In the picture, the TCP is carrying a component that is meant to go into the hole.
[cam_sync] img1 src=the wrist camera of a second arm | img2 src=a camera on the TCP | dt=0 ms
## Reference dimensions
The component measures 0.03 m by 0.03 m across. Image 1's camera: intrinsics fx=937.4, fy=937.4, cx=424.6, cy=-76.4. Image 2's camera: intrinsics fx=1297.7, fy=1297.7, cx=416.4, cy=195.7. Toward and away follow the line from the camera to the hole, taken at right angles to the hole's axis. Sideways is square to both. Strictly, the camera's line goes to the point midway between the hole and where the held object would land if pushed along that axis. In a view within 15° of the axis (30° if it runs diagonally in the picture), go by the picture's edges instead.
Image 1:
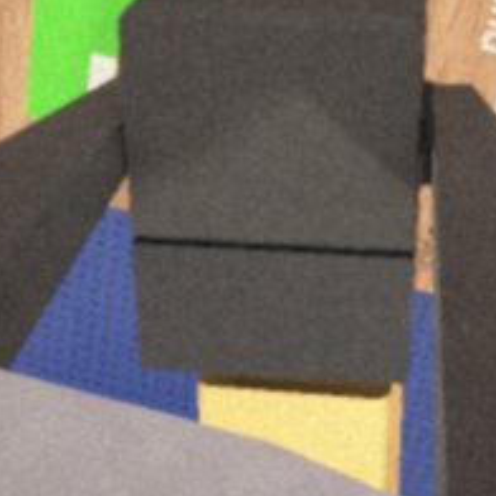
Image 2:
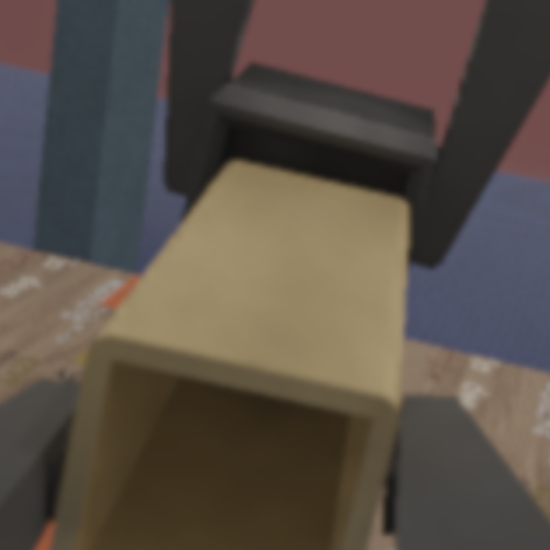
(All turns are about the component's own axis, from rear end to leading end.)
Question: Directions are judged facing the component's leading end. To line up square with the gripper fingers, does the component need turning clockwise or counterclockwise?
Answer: clockwise

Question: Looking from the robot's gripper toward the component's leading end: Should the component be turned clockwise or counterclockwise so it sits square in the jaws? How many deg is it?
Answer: 11.0° counterclockwise

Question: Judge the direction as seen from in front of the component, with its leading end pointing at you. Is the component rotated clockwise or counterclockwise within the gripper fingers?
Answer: counterclockwise

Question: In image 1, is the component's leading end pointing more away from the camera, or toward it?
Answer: toward

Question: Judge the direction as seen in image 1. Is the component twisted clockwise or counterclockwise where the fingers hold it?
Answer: counterclockwise
